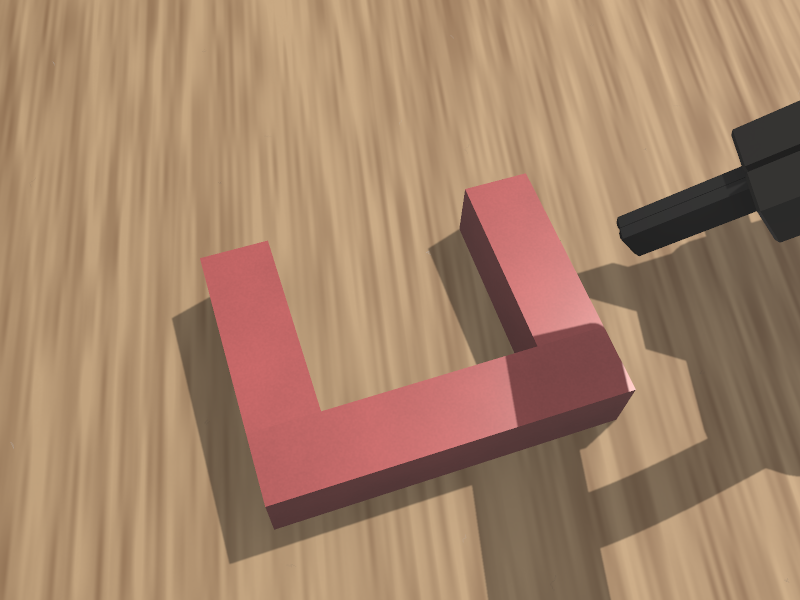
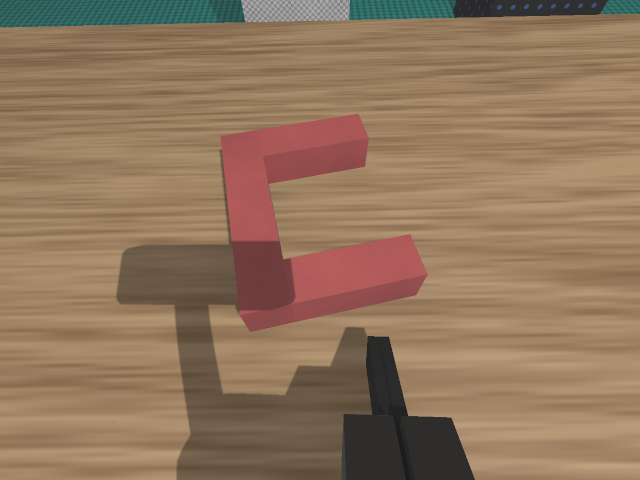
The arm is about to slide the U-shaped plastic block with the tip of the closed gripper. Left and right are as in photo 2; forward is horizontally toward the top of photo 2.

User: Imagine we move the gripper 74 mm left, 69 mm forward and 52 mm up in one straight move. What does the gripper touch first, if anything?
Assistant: Nothing

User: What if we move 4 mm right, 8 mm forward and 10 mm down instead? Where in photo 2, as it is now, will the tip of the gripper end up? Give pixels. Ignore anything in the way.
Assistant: [382, 335]

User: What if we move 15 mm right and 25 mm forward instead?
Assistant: [406, 292]

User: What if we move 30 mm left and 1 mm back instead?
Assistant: [302, 352]
